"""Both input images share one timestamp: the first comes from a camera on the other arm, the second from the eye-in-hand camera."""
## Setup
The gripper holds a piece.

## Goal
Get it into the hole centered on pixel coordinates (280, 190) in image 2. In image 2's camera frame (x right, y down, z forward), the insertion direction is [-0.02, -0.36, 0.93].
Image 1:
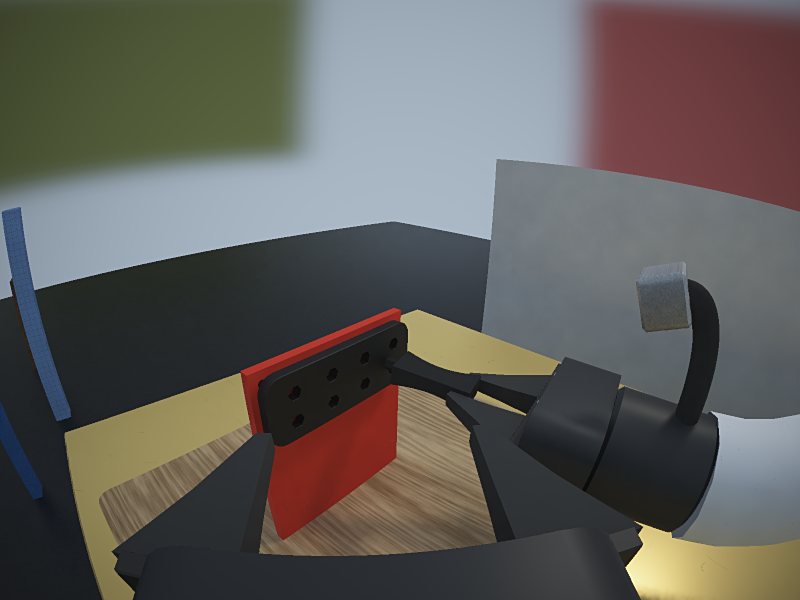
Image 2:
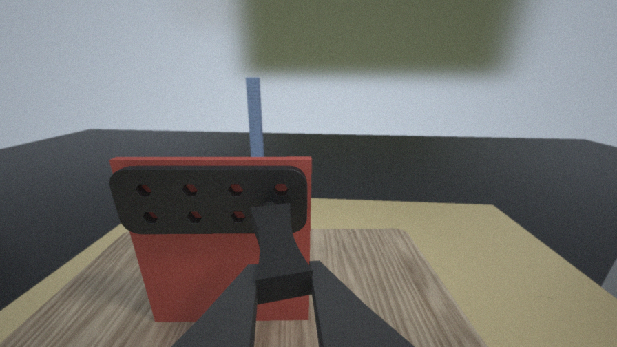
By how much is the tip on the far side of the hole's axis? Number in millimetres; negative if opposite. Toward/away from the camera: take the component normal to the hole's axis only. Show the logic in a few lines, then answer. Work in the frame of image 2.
Image 2: tip at (269, 206), hole at (280, 190)
Image 1: tip at (387, 362), hole at (393, 343)
Let g be the gap along the axis, d the offset away from image 2's camera, and s the offset to the right in image 2
s ≈ -5.0 mm
In image 2 it looks 10.9 mm out along the axis: 0.42 g + 0.91 d + 0.04 s = 10.9
In image 1 it looks 0.5 mm out along the axis: 0.83 g + 0.2 d + 0.53 s = 0.5
Solving: g = 1.0 mm, d = 11.8 mm
=> 11.8
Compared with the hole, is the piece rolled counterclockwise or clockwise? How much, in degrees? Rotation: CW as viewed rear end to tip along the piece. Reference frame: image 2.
0 degrees
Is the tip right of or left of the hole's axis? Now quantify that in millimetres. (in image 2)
left, 5.0 mm
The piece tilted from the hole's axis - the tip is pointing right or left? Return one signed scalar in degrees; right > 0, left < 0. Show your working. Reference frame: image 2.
Tip at (269, 206)
50 mm back along its center line: (281, 269)
If it were straight, that would be at (257, 263)
The difference has a component of 25.5 px right
At about 2.36 px/mm, that's 25.5 / 2.36 = 10.8 mm
Its rear end leans asin(10.8 / 50) = 12° that way, so its tip points left
=> -12
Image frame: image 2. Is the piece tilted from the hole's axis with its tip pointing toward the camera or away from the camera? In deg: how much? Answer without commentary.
toward, 3 degrees
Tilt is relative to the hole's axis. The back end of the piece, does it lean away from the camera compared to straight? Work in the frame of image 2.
Yes
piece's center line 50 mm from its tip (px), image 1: (459, 388)
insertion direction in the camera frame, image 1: [-0.78, -0.24, 0.58]
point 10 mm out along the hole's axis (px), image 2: (279, 197)
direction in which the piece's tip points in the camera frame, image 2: [-0.22, -0.44, 0.87]
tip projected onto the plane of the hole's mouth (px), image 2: (269, 206)
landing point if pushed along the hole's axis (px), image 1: (386, 362)
